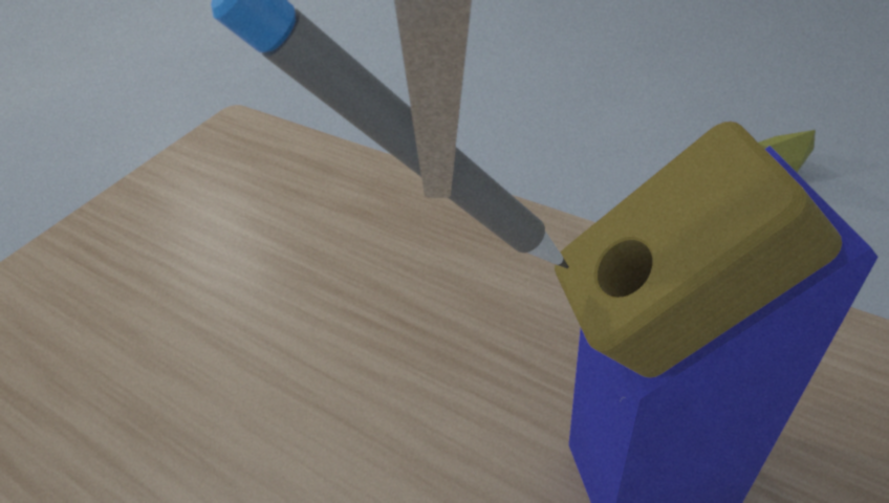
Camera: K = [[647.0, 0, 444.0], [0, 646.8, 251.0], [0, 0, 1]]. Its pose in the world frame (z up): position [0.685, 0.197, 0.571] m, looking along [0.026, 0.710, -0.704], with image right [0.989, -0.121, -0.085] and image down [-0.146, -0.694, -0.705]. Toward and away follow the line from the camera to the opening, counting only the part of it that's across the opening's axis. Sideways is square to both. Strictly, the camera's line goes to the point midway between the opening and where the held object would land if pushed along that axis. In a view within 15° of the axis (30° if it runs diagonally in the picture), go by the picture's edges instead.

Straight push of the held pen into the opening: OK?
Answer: Not yet. Tilt the held pen's back end 4° down in the image and 5° away from the camera, pivoting on its leading end. Move the held pen 7.4 mm up in the image and 5.5 mm toward the camera. Then push it straight in.
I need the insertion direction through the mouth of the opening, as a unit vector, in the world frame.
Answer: [0.65, 0.06, -0.76]
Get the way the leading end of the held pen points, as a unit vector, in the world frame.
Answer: [0.57, 0.11, -0.82]
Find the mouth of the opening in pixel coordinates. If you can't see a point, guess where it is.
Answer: [622, 267]
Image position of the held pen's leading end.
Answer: [567, 267]
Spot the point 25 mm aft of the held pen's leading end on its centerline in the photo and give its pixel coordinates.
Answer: [509, 219]
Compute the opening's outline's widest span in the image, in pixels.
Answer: 63
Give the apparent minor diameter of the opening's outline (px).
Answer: 49
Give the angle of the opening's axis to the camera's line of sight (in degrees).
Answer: 40
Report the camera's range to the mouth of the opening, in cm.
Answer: 16.0 cm
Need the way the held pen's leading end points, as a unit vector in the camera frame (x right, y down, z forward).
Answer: [0.62, 0.42, 0.66]
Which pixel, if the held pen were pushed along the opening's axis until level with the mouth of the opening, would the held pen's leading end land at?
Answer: [590, 282]
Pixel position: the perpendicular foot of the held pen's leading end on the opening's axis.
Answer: [600, 251]
